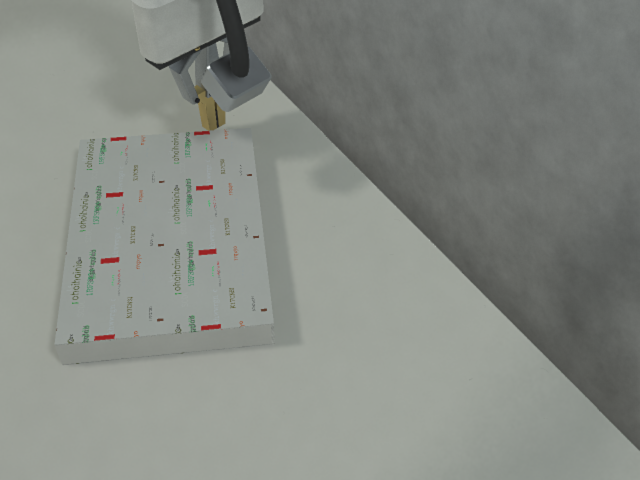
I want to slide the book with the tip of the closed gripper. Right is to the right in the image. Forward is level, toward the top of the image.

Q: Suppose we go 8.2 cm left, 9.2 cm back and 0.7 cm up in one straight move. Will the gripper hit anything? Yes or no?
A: Yes
